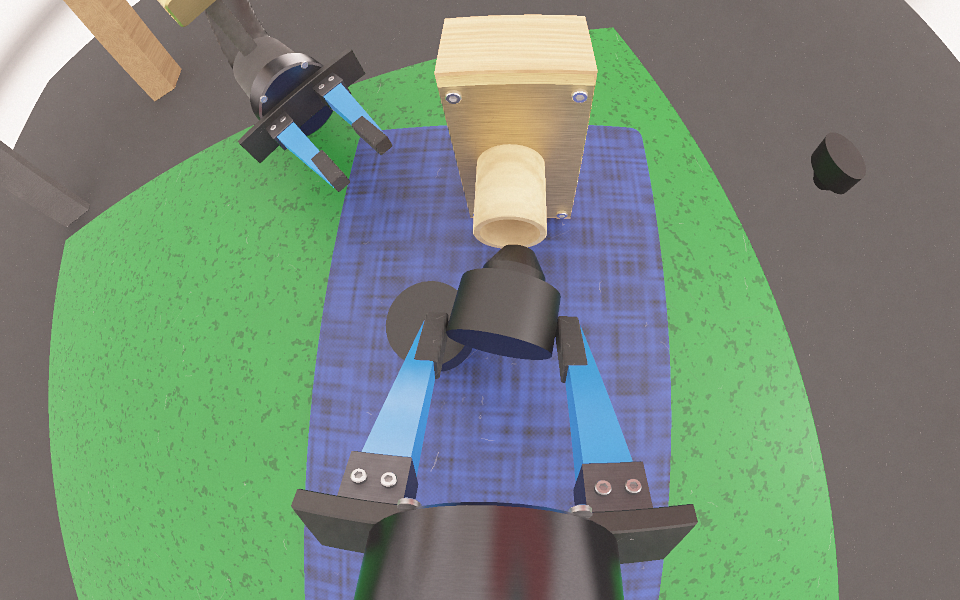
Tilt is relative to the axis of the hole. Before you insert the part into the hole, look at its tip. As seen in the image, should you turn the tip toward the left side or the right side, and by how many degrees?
The left side, 10 degrees

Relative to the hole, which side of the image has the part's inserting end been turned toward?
Right

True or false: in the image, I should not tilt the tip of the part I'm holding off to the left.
False

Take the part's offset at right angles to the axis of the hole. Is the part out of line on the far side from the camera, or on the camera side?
On the camera side, 4 mm.

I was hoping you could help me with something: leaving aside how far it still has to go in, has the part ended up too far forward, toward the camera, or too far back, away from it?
forward

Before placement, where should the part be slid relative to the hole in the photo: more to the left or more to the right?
It should be slid more to the left.
